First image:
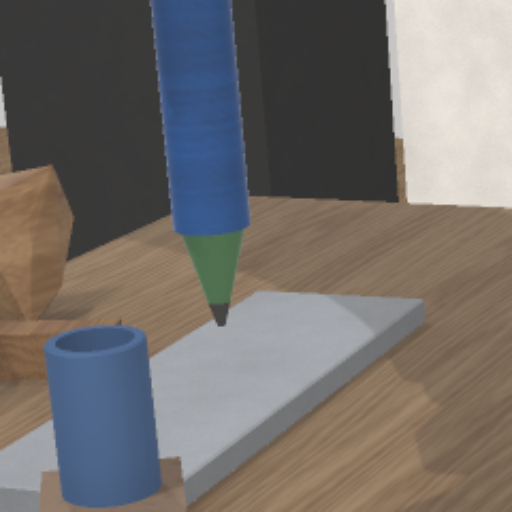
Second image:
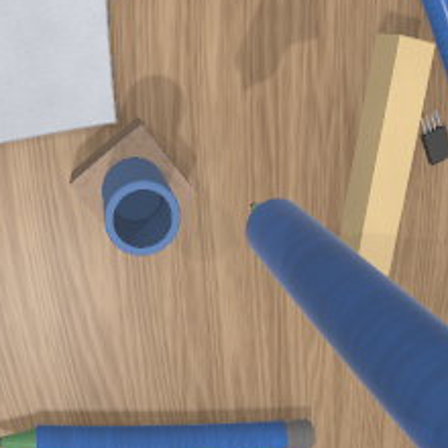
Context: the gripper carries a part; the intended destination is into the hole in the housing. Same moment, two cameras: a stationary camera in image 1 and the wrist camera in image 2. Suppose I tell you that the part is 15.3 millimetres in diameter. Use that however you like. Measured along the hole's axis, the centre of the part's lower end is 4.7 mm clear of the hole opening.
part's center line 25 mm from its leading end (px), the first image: (210, 203)
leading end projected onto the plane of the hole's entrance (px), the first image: (223, 348)
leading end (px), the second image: (253, 205)
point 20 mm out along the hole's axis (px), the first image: (84, 245)
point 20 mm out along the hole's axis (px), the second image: (150, 243)

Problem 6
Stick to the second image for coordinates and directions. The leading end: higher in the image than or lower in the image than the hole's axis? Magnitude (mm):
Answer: higher, 0.2 mm

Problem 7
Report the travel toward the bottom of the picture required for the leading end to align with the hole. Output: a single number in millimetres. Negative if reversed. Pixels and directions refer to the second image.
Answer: 0.2
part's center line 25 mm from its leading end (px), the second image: (282, 234)
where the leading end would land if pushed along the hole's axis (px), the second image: (248, 201)

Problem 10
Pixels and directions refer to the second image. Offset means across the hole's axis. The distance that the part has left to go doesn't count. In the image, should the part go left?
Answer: Yes

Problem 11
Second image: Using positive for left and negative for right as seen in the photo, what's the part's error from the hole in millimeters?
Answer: -29.9 mm
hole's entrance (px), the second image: (142, 219)
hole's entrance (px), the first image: (95, 339)
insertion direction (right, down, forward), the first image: [0.07, 0.96, 0.28]
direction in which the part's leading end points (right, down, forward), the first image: [0.07, 0.96, 0.28]
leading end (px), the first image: (221, 325)
